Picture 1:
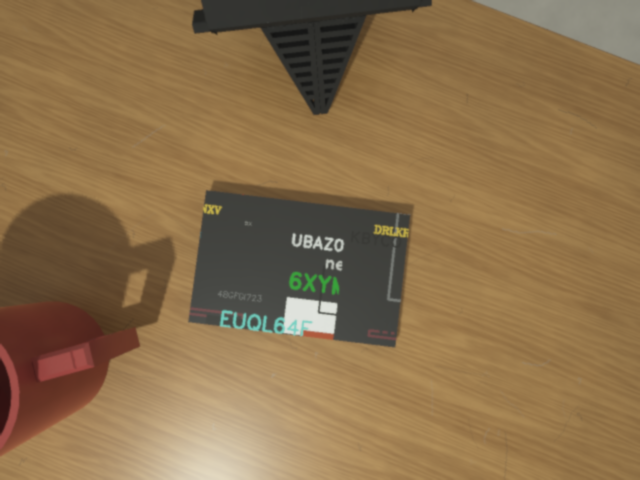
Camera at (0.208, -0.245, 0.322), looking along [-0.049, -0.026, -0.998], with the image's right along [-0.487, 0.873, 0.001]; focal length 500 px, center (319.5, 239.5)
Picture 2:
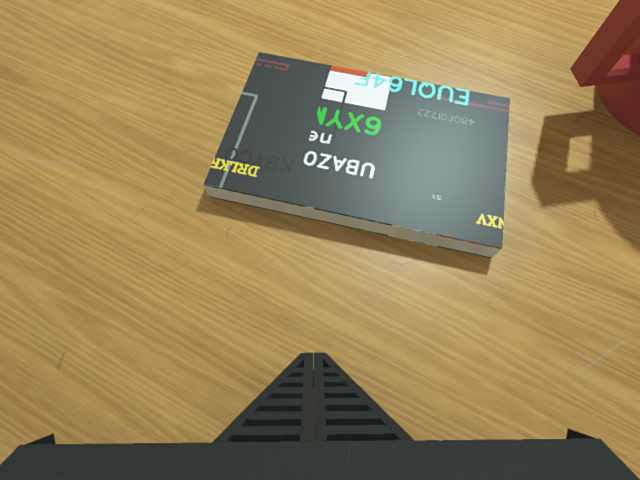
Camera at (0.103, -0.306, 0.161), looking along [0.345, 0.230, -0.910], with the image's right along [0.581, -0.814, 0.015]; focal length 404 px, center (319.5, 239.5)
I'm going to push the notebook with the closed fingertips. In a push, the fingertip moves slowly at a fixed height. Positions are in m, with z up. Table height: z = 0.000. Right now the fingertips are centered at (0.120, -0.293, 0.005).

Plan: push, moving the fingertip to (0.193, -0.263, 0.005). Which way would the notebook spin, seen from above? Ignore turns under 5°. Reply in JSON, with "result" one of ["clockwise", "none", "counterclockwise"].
{"result": "none"}

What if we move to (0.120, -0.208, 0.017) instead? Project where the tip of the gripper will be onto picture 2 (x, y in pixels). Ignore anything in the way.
(140, 227)
